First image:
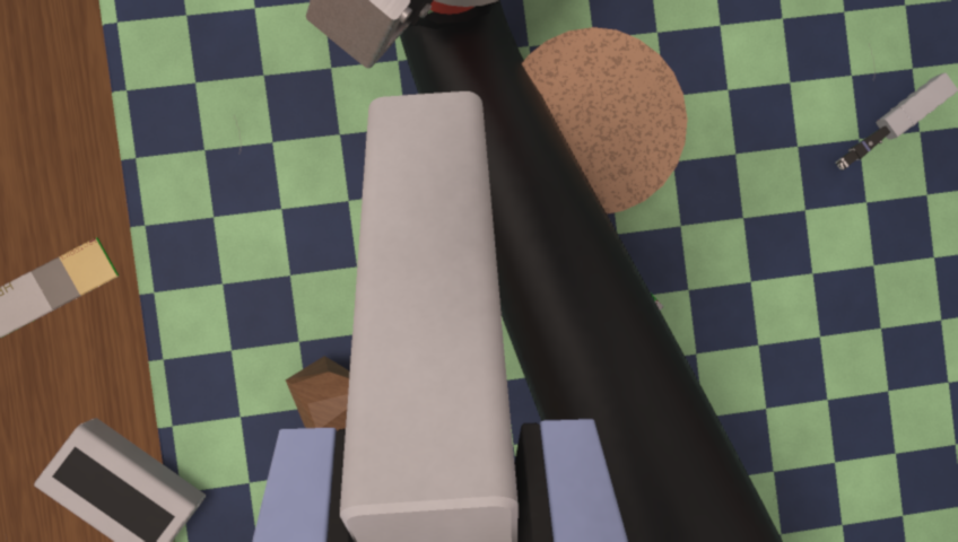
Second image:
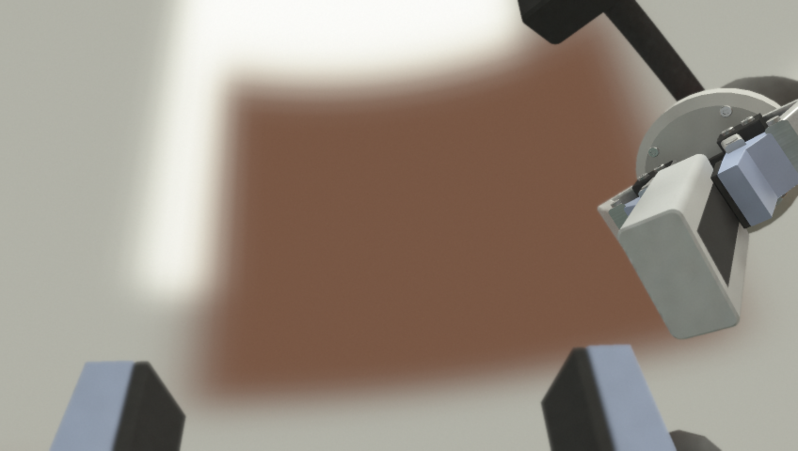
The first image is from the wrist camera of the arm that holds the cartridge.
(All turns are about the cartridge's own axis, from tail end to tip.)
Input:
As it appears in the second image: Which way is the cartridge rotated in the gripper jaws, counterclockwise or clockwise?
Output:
clockwise

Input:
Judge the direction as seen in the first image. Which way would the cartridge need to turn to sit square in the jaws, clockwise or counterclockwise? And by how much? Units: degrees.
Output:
clockwise, 4°

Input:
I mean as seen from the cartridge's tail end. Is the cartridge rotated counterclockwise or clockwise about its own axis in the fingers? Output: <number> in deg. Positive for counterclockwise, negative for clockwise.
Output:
4
